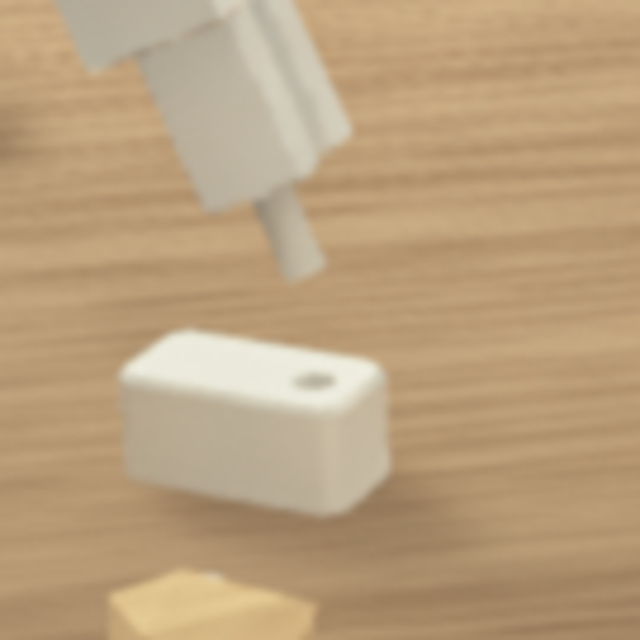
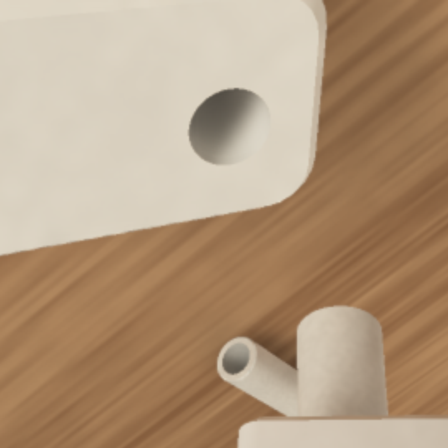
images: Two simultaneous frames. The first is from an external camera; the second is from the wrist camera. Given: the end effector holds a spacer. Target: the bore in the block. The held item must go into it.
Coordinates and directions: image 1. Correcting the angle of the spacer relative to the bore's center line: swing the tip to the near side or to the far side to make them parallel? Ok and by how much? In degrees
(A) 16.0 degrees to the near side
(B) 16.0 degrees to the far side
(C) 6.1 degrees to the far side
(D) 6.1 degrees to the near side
C

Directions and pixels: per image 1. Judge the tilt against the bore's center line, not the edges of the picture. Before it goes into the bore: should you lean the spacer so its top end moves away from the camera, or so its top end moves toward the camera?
toward

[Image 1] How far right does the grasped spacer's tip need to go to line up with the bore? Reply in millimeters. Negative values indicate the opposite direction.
1

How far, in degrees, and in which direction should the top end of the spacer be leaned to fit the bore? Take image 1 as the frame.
20.7° to the right

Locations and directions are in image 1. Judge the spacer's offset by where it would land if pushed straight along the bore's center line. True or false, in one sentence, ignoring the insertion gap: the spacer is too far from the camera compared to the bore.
False, it is not too far from the camera.

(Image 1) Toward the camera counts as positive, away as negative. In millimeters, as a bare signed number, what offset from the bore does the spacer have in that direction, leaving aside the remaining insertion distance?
5
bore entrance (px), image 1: (313, 381)
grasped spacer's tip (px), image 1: (305, 271)
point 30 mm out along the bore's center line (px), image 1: (307, 230)
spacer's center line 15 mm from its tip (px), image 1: (273, 197)
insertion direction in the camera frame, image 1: [0.04, 0.97, 0.25]
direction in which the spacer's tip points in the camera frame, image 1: [0.39, 0.91, 0.13]
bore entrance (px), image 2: (230, 128)
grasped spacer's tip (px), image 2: (339, 334)
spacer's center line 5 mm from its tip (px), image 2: (341, 378)
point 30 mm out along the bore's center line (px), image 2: (353, 347)
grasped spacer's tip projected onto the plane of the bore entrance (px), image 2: (247, 169)
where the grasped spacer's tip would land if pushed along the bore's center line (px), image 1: (309, 393)
